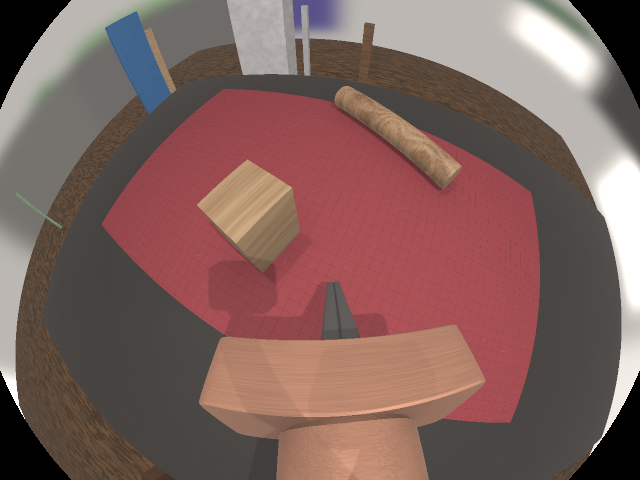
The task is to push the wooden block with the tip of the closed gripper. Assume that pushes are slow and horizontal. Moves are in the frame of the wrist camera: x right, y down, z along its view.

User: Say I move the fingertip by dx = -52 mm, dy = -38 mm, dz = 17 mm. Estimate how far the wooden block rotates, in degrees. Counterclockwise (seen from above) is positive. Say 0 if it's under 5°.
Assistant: 0

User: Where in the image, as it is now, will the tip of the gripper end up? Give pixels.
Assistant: (267, 234)

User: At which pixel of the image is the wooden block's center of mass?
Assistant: (254, 219)

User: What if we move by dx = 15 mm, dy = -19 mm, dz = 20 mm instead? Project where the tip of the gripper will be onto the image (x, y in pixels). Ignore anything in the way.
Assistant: (350, 257)

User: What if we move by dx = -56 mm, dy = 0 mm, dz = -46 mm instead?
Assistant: (236, 299)
